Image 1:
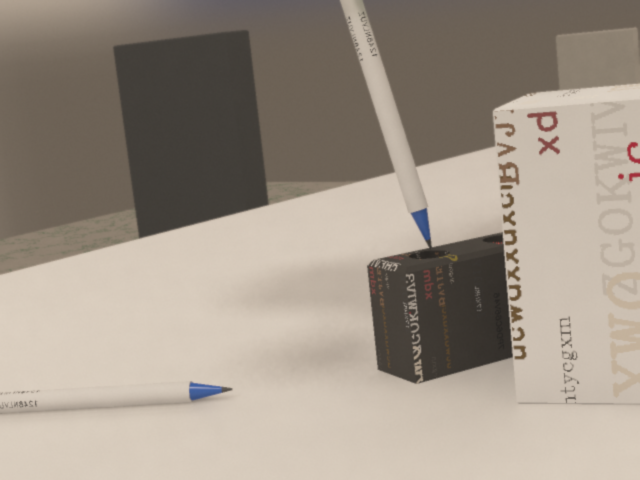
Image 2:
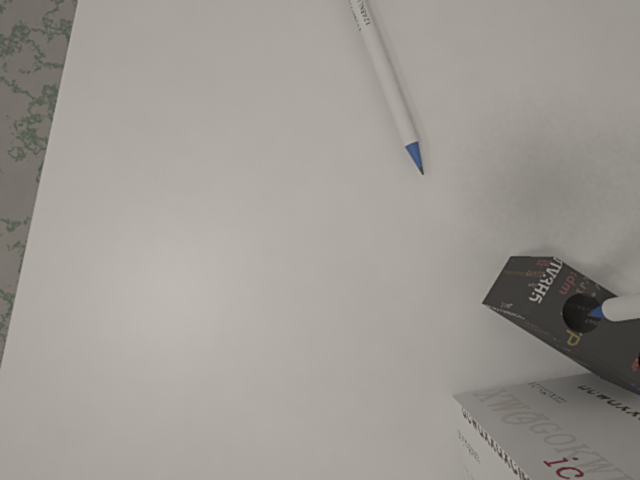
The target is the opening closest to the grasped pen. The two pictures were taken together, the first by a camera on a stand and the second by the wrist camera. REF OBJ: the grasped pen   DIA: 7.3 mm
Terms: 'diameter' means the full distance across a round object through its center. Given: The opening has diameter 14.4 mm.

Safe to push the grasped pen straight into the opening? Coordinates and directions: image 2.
Not yet. Tilt the grasped pen's back end 13.2° down in the image and 3.2° away from the camera, pivoting on its leading end. Then guide it straight in.

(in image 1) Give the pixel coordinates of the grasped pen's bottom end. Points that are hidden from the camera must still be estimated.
(431, 249)

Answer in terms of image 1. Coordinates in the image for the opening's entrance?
(429, 254)

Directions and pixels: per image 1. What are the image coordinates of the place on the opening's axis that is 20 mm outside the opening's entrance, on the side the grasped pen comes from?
(424, 197)

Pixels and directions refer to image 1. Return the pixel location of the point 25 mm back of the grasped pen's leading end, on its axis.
(409, 180)

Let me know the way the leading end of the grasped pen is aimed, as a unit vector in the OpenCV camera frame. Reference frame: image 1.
[0.31, 0.95, 0.05]

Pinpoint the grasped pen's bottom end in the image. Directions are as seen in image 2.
(588, 314)

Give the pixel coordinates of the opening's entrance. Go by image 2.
(582, 313)

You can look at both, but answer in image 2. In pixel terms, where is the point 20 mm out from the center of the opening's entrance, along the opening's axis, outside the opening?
(618, 321)

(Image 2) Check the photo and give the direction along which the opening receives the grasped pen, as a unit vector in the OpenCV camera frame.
[-0.01, 0.02, 1.00]

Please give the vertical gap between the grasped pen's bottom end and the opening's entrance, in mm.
2

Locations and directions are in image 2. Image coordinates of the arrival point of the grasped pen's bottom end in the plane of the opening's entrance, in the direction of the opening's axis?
(585, 313)

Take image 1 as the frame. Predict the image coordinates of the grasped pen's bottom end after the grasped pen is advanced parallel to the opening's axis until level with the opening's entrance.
(431, 253)

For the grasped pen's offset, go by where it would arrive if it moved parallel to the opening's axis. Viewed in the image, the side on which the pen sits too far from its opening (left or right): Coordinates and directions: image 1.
Right

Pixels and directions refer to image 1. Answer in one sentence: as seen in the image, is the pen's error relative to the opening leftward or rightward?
Its error is rightward.
